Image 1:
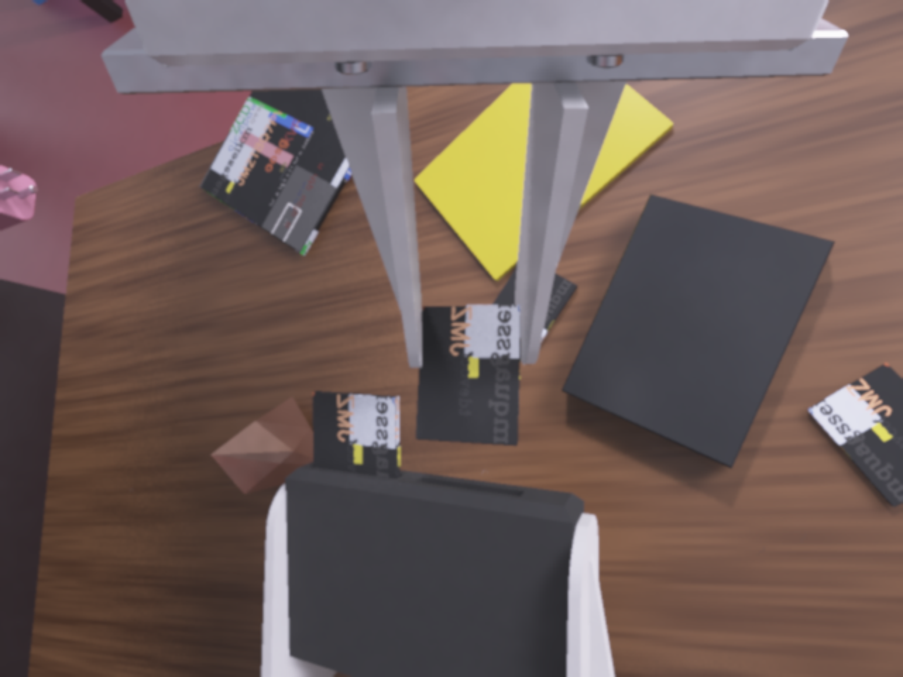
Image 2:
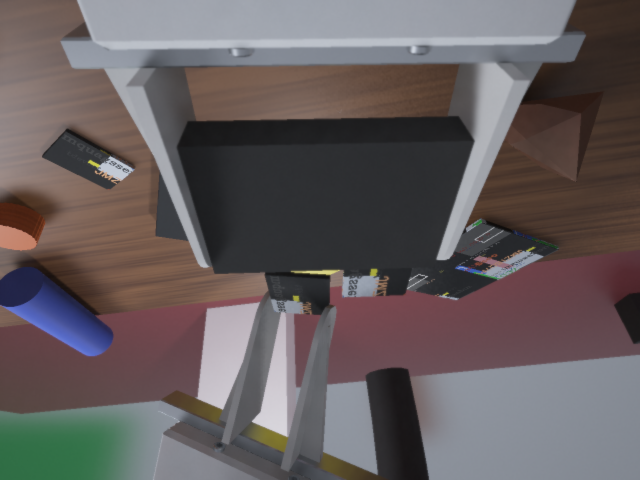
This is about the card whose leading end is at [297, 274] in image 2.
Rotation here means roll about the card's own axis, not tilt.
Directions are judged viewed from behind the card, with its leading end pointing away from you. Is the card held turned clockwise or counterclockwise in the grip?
Clockwise

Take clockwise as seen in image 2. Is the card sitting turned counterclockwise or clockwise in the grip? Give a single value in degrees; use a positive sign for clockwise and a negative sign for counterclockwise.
-16

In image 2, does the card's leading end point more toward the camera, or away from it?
Toward
